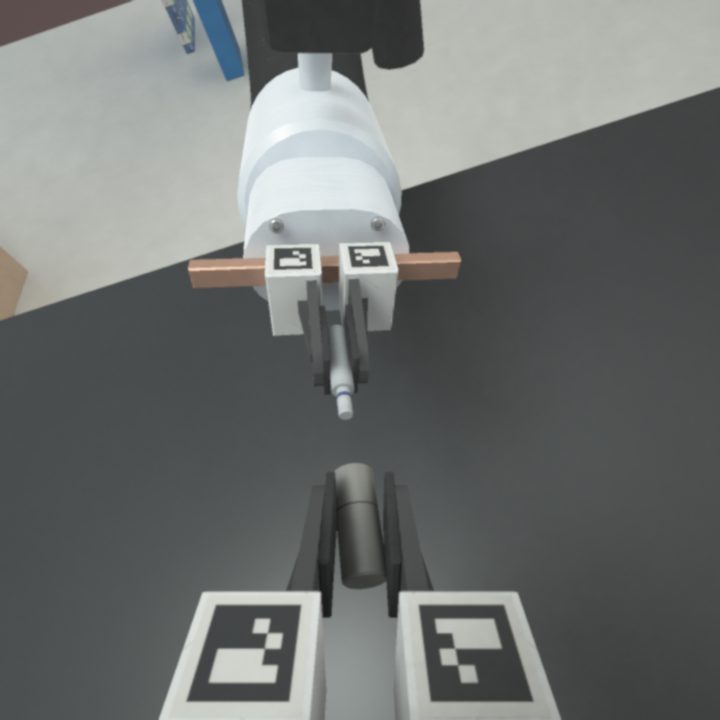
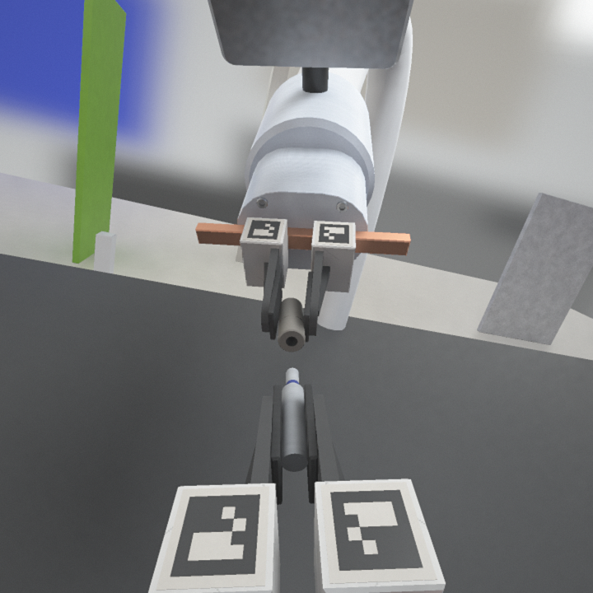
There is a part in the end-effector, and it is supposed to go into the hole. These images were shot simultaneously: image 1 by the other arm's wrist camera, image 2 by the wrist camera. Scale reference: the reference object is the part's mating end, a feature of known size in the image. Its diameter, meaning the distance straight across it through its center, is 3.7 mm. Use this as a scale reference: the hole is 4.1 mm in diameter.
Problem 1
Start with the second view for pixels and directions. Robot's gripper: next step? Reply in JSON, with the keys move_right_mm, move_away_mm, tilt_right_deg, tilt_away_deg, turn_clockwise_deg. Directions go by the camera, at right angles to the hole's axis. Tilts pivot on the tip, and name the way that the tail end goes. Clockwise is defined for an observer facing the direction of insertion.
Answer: {"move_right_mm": 0.0, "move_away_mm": 0.0, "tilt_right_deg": 0, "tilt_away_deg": 0, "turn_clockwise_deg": 0}
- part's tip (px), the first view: (345, 415)
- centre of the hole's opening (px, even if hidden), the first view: (352, 472)
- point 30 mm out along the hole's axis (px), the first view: (341, 376)
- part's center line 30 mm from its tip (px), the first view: (336, 335)
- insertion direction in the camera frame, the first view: [0.12, 0.72, -0.68]
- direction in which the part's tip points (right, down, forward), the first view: [0.12, 0.72, -0.68]
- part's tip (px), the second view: (292, 372)
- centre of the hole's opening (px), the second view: (291, 341)
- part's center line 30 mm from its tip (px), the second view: (294, 456)
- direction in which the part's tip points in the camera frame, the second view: [-0.03, -0.46, 0.89]
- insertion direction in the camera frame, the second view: [-0.03, -0.46, 0.89]
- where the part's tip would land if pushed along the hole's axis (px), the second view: (291, 341)
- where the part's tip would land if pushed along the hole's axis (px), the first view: (352, 472)
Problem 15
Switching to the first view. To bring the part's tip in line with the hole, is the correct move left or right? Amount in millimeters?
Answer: 0.0 mm
